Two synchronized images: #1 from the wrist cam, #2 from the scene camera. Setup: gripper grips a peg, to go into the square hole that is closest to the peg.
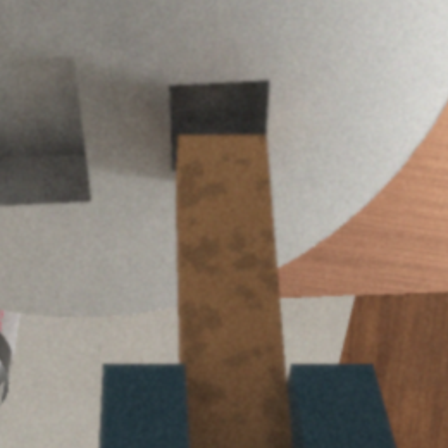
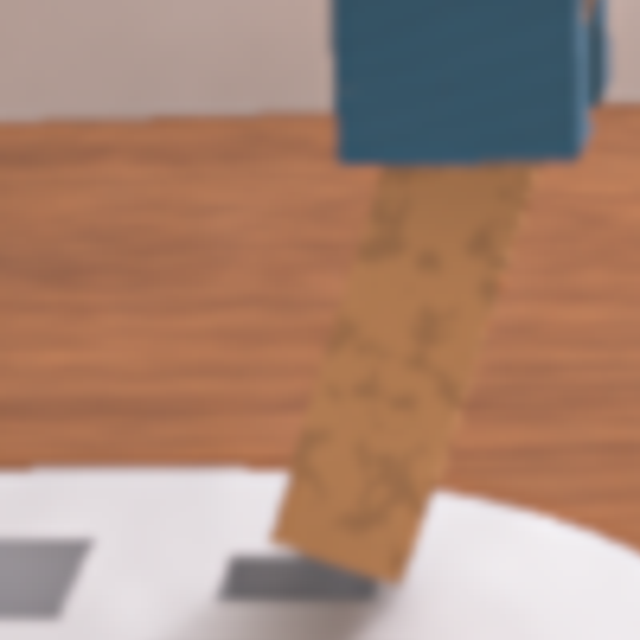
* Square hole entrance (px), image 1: [218, 127]
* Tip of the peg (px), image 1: [218, 163]
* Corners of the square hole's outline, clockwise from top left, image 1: [169, 85], [270, 79], [264, 166], [171, 171]
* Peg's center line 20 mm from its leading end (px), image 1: [224, 271]
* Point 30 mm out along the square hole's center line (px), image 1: [233, 248]
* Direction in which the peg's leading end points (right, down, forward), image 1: [0.00, -0.91, 0.42]
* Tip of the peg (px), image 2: [343, 543]
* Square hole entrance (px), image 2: [300, 577]
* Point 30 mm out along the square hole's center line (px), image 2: [291, 272]
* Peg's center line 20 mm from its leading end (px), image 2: [404, 351]
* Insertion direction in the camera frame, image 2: [0.03, 0.95, 0.30]
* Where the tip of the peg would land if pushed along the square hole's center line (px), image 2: [344, 578]
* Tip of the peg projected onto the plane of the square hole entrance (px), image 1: [217, 151]
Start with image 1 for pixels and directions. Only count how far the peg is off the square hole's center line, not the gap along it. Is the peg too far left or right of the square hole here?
left
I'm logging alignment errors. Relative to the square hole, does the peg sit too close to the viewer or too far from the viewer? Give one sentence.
It sits too far from the viewer.
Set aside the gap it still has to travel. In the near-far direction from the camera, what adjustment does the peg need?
Move it nearer the camera.
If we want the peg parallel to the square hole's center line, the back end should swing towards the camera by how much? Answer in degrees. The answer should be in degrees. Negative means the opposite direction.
+18
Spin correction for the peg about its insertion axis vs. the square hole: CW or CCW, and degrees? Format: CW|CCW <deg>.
CCW 3
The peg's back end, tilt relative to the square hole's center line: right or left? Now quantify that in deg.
3° left
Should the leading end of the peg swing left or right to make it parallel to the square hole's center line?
Left
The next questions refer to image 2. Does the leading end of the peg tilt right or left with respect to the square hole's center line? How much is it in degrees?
18° left
